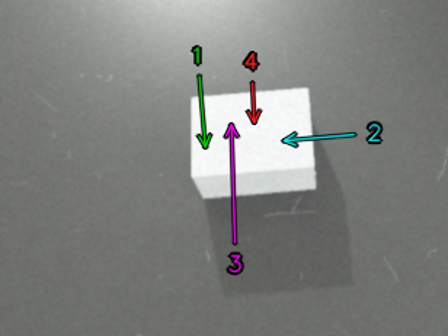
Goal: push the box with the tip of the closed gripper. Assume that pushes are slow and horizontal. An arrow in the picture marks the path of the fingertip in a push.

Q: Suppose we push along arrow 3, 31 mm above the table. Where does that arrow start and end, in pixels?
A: From [234, 243] to [231, 124]

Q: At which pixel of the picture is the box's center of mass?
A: [254, 144]

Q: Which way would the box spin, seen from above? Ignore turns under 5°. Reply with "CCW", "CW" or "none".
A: CW
